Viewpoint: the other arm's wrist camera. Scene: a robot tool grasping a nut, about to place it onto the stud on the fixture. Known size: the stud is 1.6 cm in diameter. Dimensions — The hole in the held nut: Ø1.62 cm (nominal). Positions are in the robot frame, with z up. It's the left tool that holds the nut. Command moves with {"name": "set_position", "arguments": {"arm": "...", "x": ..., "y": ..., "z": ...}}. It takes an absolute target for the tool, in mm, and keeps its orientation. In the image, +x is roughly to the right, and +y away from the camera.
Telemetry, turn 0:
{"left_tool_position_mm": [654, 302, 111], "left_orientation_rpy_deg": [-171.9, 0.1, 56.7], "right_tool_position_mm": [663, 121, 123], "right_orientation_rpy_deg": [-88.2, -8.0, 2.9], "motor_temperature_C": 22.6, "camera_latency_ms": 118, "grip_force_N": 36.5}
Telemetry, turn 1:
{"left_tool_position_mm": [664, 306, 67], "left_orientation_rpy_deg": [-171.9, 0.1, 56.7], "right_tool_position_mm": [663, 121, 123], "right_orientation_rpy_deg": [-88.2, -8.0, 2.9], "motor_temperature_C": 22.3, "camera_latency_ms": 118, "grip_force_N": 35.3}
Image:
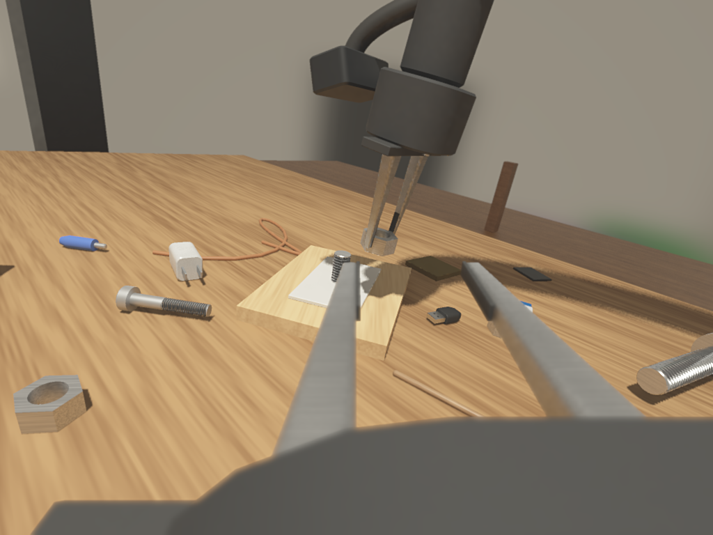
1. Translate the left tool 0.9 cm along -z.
{"name": "set_position", "arguments": {"arm": "left", "x": 664, "y": 306, "z": 58}}

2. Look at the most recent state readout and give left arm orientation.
[-171.9, 0.1, 56.7]
